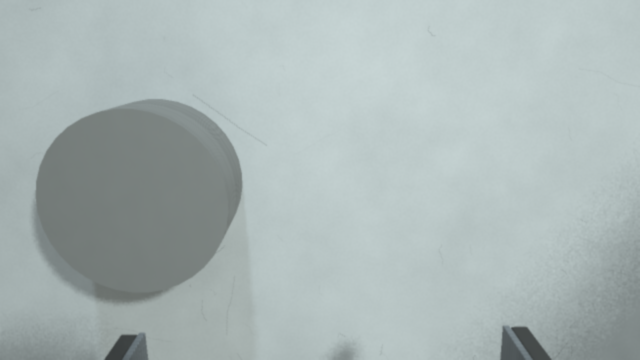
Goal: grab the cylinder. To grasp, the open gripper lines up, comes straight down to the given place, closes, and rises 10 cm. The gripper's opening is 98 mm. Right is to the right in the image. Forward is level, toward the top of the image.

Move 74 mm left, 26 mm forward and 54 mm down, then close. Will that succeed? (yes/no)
yes

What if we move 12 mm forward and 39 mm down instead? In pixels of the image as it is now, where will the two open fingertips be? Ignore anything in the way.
(181, 255) and (464, 249)
